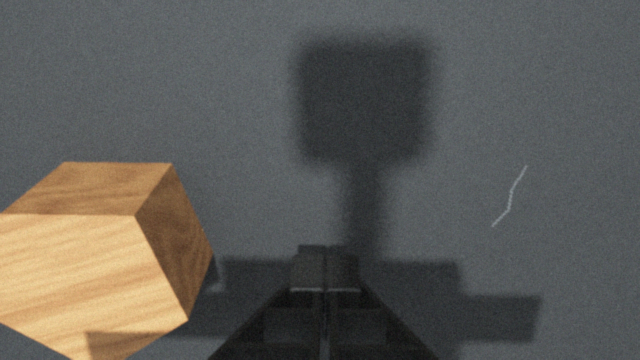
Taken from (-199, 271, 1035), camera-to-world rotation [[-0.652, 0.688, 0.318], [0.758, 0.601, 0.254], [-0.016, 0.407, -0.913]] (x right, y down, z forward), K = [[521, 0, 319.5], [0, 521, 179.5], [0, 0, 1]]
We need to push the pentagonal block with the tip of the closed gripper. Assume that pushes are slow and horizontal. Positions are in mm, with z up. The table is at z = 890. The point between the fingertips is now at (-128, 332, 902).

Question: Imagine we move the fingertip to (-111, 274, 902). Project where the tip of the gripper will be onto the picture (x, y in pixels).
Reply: (134, 206)

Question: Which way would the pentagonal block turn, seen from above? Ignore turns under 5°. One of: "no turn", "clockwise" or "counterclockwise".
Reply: counterclockwise
